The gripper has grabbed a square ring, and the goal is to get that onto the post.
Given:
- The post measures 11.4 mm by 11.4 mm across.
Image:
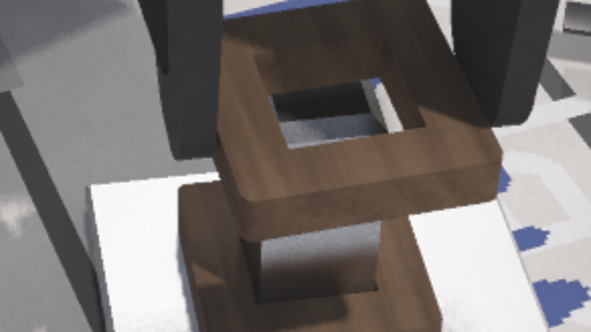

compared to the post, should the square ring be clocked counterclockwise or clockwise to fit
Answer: clockwise
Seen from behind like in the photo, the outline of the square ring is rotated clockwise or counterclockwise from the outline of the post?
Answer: counterclockwise
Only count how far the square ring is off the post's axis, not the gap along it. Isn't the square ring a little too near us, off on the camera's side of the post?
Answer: Yes
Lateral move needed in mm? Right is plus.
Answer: -2 mm
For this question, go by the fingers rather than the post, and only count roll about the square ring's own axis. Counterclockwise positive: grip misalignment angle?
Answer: +4°
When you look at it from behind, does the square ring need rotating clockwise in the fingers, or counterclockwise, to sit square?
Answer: clockwise
